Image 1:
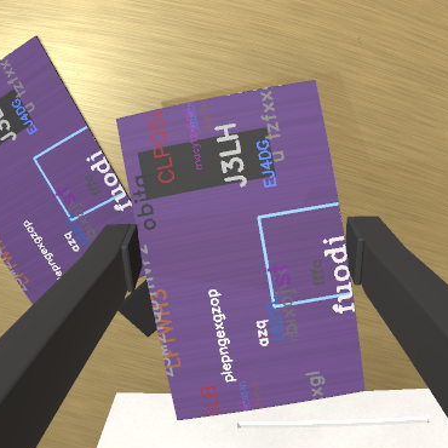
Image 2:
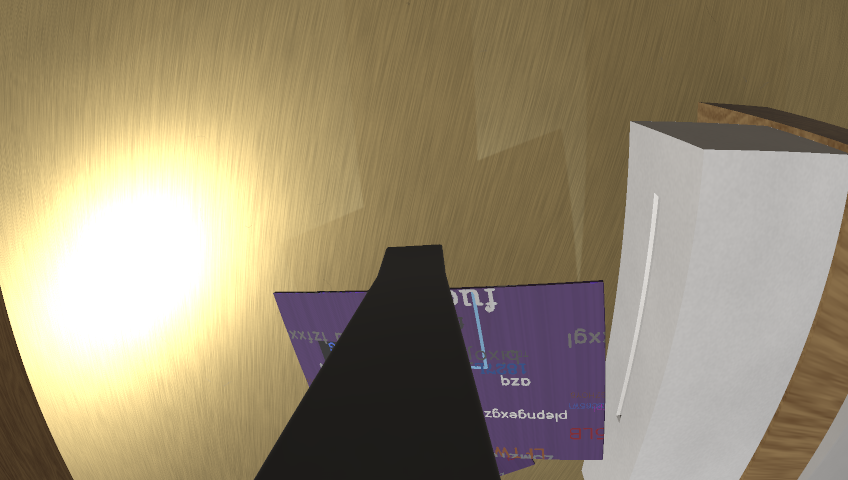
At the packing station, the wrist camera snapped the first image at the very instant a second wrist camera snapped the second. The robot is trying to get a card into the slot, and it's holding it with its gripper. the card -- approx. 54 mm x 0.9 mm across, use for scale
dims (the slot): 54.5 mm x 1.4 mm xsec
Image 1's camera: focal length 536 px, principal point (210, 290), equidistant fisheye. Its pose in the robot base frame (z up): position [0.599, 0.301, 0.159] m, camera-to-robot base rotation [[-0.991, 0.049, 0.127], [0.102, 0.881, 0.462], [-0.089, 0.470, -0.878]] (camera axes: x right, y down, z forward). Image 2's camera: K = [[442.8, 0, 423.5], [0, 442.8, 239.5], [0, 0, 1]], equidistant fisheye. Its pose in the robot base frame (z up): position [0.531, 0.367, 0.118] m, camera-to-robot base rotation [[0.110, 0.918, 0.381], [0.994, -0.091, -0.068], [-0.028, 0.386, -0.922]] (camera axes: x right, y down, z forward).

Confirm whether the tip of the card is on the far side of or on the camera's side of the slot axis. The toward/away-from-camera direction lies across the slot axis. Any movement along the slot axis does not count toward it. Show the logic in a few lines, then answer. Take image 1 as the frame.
Image 1: tip at (270, 406), slot at (336, 423)
Image 2: tip at (605, 383), slot at (639, 324)
Let g be the gap along the axis, d the offset away from image 1's camera, and s the offset to the right in image 1
s ≈ -18.7 mm
In image 1 it looks 3.1 mm out along the axis: 0.74 g + 0.67 d + 0.06 s = 3.1
In image 2 it looks 13.0 mm across the axis (down is positive): -0.65 d - 0.76 s = 13.0
Solving: g = 4.0 mm, d = 1.9 mm
Answer: Far side

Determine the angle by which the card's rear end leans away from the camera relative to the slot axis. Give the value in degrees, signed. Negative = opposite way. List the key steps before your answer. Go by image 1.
If it were straight, the card would be seen about 50° from end-on
It's seen about 68° from end-on
Its rear end leans 68 - 50 = 18° away from the camera, so its tip points towards the camera
Answer: 18

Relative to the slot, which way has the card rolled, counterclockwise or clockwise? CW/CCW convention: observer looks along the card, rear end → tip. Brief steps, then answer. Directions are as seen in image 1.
Across its tip, its midline runs from (182, 419) to (360, 391)
Matched to the slot, that would run from (182, 417) to (360, 393)
So it's rolled about 3° counterclockwise
Answer: Counterclockwise

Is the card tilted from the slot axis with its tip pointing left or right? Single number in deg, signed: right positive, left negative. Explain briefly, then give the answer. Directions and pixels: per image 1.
Tip at (270, 406)
50 mm back along its center line: (239, 230)
If it were straight, that would be at (267, 241)
The difference has a component of 33.9 px left
At about 4.0 px/mm, that's 33.9 / 4.0 = 8.5 mm
Its rear end leans asin(8.5 / 50) = 10° that way, so its tip points right
Answer: 10

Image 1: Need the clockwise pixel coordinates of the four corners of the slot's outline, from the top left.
(243, 423), (425, 417), (426, 420), (242, 426)

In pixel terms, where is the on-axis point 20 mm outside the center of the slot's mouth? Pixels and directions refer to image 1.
(341, 366)

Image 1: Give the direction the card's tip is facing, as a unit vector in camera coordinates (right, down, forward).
[0.18, 0.97, 0.15]

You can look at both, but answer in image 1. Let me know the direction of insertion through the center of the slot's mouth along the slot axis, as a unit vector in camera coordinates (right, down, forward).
[0.07, 0.88, 0.47]

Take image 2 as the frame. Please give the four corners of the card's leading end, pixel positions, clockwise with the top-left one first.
(603, 285), (603, 287), (603, 454), (603, 456)

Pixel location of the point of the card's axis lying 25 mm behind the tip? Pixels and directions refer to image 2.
(503, 384)

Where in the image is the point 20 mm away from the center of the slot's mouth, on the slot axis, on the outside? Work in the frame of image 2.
(547, 334)

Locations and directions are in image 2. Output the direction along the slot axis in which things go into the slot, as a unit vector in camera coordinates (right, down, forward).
[1.00, -0.06, -0.06]

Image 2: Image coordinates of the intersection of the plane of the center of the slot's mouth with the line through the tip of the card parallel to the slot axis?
(620, 381)

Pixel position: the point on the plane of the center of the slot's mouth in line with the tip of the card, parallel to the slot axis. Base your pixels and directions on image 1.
(270, 416)

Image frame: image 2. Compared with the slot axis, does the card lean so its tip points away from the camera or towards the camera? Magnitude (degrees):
19° towards

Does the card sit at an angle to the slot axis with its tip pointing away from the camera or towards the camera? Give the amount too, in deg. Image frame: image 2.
19° towards
